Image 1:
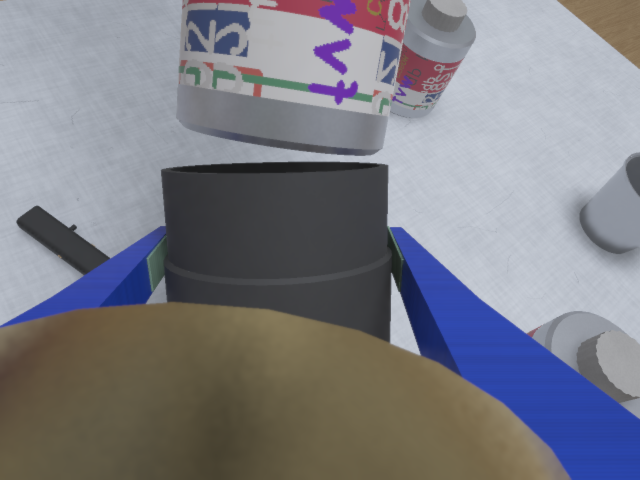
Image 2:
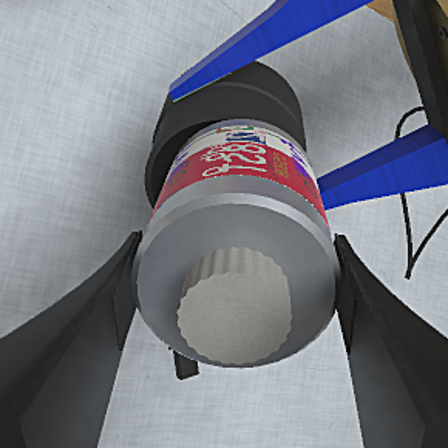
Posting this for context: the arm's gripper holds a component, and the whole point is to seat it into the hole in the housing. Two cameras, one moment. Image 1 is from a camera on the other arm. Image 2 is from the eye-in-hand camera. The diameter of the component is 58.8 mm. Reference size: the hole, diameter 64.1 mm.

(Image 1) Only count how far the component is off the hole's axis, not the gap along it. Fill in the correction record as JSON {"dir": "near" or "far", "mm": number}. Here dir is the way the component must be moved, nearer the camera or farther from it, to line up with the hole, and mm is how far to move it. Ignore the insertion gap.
{"dir": "far", "mm": 9.1}
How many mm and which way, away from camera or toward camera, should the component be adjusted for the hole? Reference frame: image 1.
9.1 mm away from the camera.
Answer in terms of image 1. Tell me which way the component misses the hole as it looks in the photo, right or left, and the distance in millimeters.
Right, 1.6 millimeters
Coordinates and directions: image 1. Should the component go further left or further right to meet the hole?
left
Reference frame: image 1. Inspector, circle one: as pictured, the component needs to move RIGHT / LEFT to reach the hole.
Left
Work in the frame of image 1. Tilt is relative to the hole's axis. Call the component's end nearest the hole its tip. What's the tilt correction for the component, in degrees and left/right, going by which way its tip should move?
9° right
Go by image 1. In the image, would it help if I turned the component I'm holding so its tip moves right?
Yes
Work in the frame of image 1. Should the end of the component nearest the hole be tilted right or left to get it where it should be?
right
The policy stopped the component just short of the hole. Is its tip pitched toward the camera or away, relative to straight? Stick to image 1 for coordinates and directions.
Its tip is pitched away from the camera.
